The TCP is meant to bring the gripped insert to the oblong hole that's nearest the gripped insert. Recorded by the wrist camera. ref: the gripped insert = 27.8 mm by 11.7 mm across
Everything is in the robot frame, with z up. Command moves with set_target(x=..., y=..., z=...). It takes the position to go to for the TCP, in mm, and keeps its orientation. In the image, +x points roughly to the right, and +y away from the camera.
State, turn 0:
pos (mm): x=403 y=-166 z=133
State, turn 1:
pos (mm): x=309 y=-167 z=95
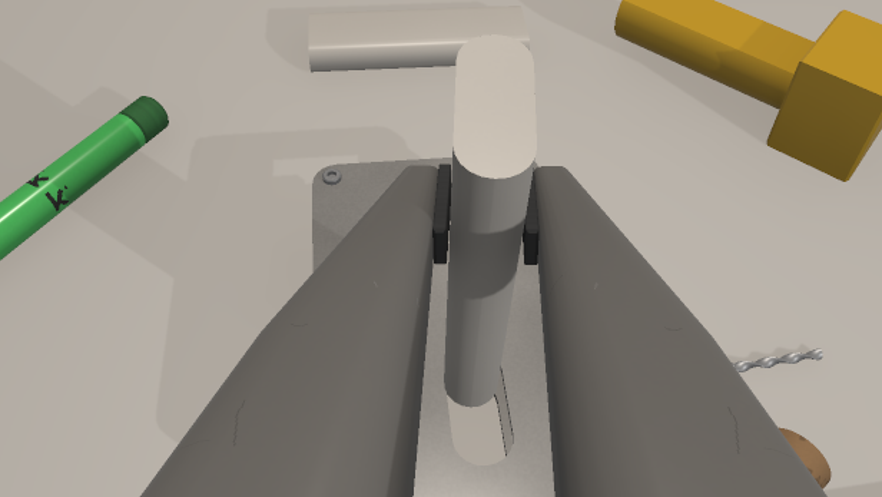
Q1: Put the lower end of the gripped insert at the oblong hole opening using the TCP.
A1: set_target(x=311, y=-174, z=82)
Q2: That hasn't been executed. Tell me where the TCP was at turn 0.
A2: x=403 y=-166 z=133
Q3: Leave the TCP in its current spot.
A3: set_target(x=309, y=-167, z=95)
